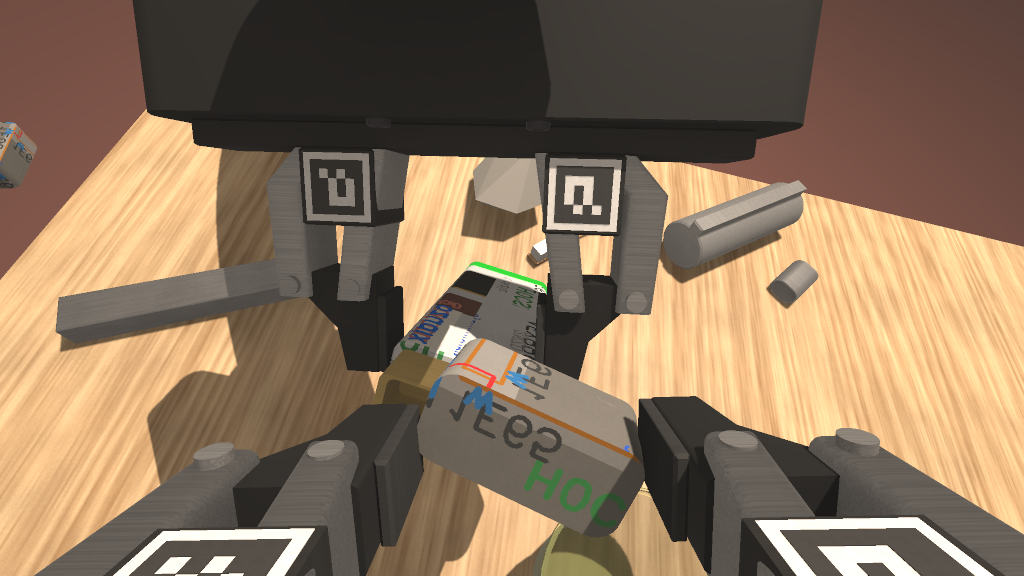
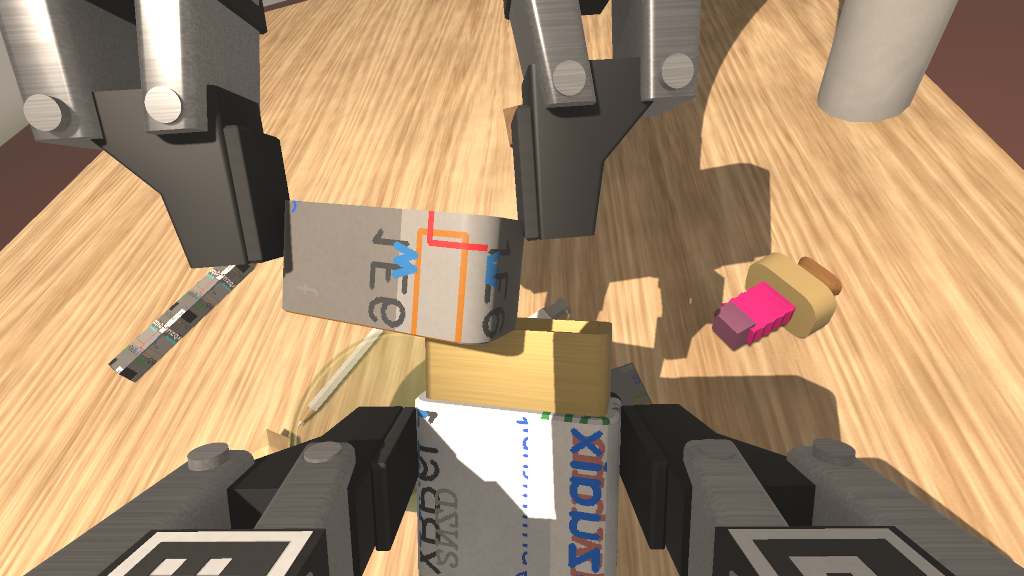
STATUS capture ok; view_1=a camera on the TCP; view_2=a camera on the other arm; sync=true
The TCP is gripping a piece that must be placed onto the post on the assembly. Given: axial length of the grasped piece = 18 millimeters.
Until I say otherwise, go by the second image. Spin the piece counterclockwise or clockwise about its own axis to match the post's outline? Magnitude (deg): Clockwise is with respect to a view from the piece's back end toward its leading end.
Counterclockwise, 4.7 deg
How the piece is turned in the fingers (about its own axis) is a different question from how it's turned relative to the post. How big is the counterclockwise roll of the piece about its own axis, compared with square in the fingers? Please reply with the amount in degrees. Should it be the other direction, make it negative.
-23.9
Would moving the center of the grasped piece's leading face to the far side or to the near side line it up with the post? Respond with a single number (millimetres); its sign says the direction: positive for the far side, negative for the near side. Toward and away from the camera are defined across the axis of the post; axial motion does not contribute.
3.6
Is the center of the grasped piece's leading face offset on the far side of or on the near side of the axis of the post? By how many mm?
Near side, 3.6 mm
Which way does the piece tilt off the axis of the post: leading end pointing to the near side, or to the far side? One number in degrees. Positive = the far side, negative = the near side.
1.8
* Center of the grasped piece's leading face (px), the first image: [538, 405]
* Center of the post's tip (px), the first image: [445, 419]
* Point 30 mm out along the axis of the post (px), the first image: [398, 524]
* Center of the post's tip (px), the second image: [518, 323]
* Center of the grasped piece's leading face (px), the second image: [399, 318]
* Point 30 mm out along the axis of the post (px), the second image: [519, 154]
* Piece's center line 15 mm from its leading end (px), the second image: [404, 229]
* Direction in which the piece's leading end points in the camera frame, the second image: [-0.09, 0.99, 0.12]
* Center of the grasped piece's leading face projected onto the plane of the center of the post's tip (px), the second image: [399, 329]
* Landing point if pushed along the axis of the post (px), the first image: [538, 401]
